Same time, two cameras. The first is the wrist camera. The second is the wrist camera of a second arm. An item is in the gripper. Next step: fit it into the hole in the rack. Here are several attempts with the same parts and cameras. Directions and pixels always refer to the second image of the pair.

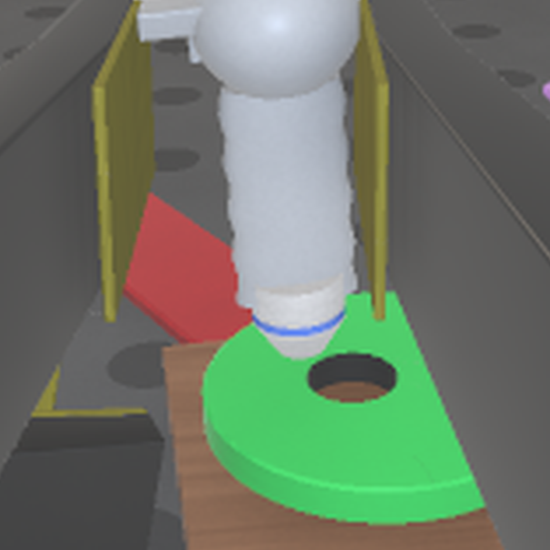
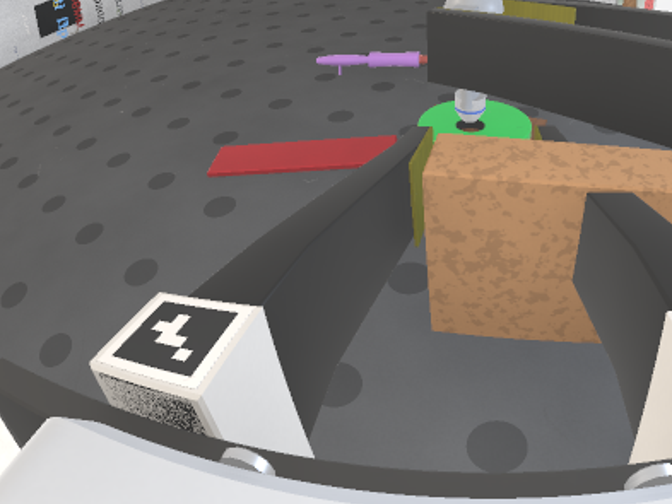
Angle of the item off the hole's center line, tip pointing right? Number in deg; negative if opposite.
-1
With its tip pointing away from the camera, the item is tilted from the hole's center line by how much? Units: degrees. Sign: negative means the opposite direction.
3
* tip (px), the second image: (469, 118)
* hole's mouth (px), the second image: (470, 125)
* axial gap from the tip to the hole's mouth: 6.3 mm

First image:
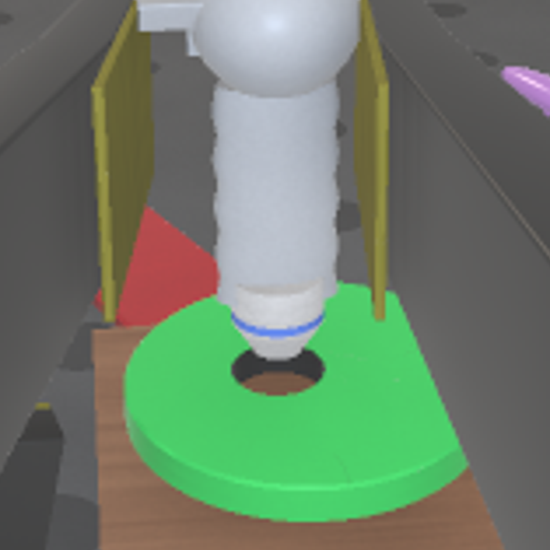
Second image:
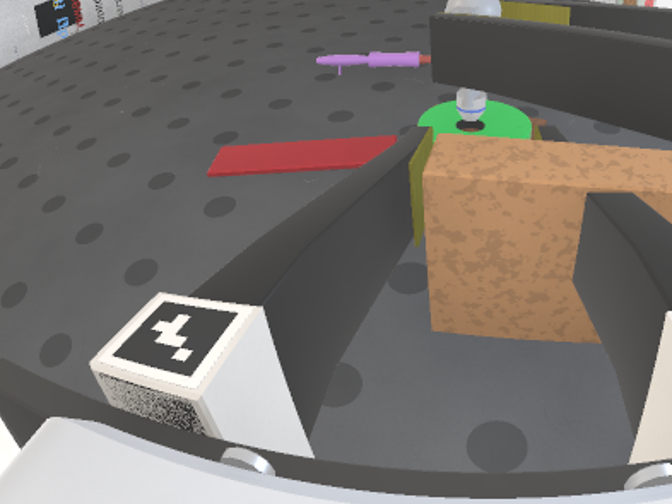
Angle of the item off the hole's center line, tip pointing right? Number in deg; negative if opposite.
0
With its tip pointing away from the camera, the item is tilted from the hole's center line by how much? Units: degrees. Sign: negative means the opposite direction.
0
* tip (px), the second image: (470, 117)
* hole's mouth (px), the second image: (470, 125)
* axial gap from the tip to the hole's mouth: 3.3 mm

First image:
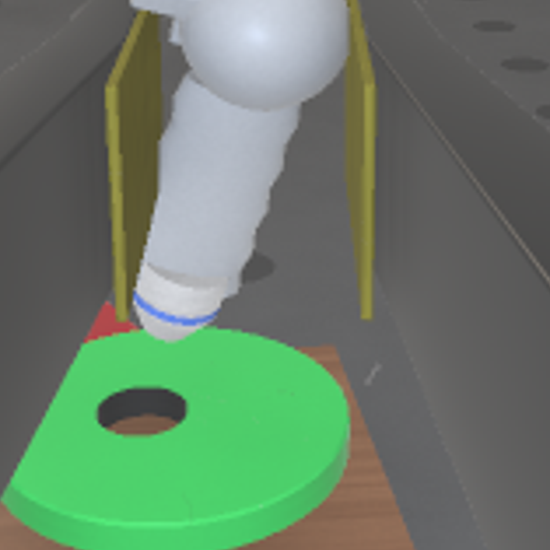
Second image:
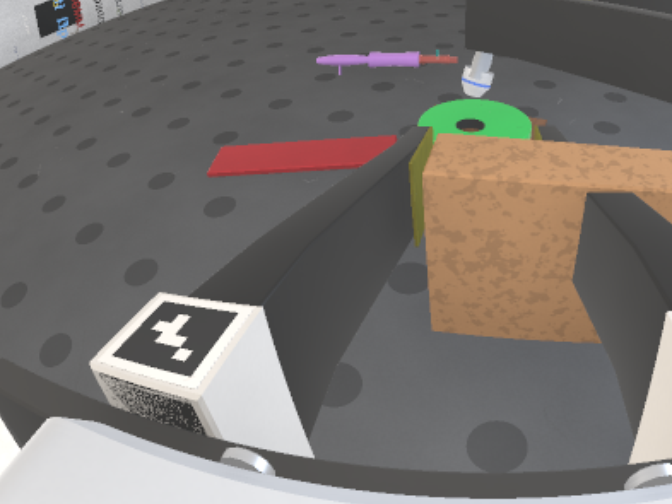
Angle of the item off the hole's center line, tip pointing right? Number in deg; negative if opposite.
-14
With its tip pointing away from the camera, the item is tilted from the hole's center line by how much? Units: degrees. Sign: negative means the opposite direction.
-13
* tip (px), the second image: (472, 95)
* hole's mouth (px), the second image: (470, 125)
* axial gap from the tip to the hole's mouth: 11.8 mm

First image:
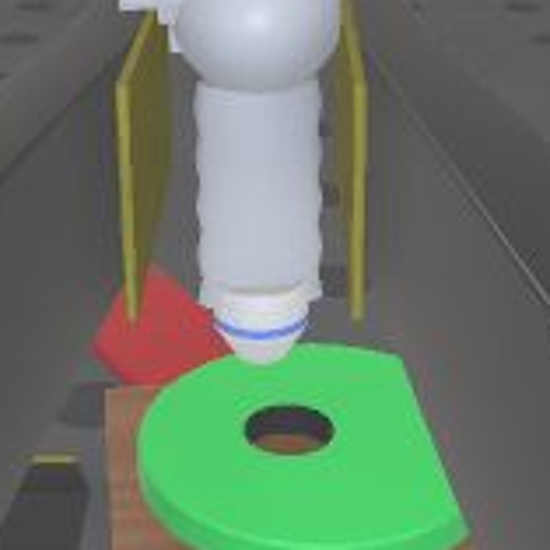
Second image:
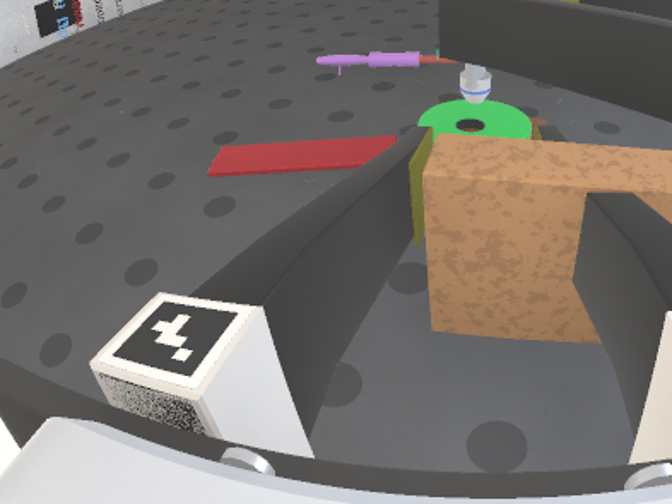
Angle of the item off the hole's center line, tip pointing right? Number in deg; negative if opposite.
1
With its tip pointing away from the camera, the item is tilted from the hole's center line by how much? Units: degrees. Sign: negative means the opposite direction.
1
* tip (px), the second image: (475, 100)
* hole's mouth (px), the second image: (470, 125)
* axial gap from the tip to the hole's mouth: 13.2 mm
